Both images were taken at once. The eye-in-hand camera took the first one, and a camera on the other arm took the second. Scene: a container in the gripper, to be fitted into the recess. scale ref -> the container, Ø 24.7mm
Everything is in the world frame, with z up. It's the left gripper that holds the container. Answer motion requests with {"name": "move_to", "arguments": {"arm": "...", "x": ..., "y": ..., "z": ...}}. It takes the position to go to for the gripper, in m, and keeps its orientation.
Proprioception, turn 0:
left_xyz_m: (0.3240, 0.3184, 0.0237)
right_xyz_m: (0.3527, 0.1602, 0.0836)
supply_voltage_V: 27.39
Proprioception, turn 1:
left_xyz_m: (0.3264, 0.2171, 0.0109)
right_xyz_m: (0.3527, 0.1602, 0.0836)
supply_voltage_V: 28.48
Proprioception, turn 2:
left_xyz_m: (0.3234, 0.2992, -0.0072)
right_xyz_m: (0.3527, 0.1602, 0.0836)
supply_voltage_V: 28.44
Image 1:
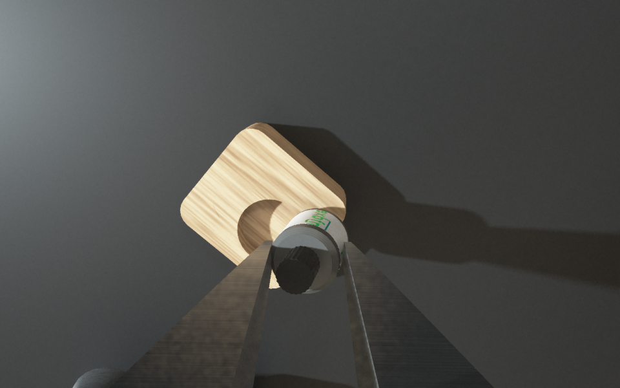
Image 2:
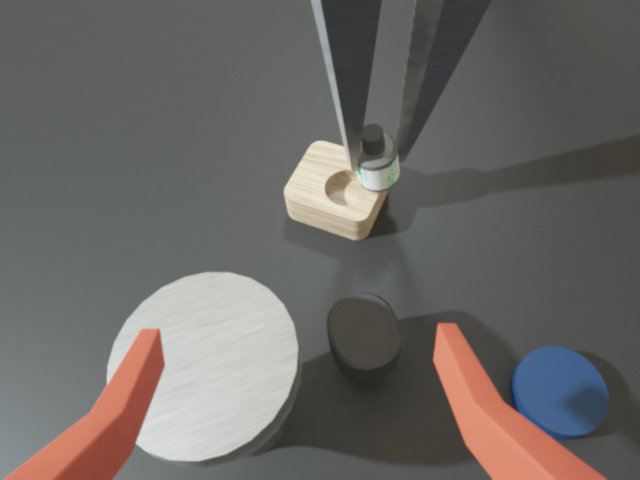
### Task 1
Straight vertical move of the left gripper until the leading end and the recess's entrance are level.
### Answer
{"name": "move_to", "arguments": {"arm": "left", "x": 0.3234, "y": 0.2992, "z": -0.0100}}
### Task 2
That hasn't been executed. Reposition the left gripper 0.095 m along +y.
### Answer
{"name": "move_to", "arguments": {"arm": "left", "x": 0.3234, "y": 0.3942, "z": -0.0072}}
